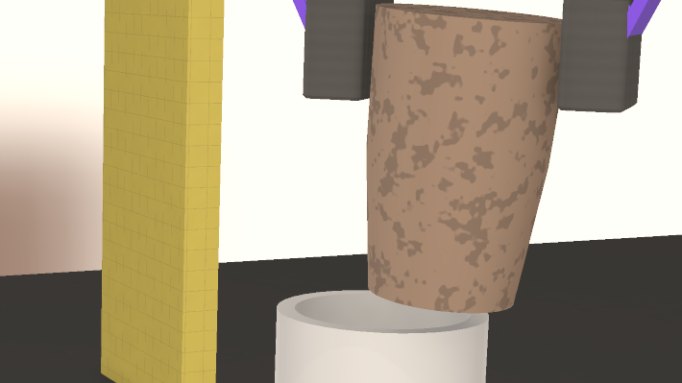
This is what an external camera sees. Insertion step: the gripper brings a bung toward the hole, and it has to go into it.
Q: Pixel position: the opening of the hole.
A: (382, 310)
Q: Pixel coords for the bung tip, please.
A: (440, 294)
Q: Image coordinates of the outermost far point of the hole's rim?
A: (384, 293)
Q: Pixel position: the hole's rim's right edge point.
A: (470, 314)
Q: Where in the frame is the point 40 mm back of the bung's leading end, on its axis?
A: (470, 44)
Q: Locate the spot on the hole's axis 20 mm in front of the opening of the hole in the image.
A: (386, 192)
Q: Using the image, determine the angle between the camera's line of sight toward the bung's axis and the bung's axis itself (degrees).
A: 77 degrees
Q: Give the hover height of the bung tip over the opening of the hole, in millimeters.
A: 5.3 mm
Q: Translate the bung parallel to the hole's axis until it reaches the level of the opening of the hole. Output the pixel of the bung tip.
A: (438, 326)
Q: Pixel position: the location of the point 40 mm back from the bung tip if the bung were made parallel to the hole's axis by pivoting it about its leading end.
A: (452, 42)
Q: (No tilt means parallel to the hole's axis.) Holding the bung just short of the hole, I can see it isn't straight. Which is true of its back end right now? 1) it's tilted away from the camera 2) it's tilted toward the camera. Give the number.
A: 2
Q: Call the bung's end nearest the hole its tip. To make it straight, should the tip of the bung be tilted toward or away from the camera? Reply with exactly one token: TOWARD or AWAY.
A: TOWARD
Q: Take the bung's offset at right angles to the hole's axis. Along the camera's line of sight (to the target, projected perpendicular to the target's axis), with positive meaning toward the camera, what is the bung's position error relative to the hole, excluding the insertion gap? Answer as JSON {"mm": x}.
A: {"mm": 10.5}
